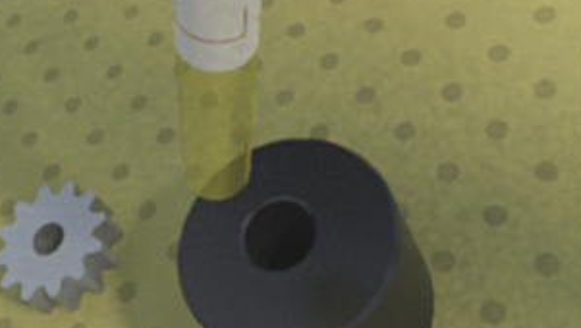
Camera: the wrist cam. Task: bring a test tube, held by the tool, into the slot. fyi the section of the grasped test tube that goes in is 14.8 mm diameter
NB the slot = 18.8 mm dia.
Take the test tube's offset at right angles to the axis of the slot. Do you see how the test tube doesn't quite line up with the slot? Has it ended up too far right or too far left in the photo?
It's ended up too far left.

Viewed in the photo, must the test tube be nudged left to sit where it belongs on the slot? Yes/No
No

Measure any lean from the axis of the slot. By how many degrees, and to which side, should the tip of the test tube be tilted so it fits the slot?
21° to the right

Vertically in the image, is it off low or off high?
Low

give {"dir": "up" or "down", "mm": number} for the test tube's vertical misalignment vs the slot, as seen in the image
{"dir": "down", "mm": 3}

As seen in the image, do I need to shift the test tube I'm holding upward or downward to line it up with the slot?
upward

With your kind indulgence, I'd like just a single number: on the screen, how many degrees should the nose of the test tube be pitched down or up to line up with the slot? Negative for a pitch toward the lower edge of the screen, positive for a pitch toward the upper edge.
+2°

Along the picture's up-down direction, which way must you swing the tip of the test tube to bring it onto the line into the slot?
Upward
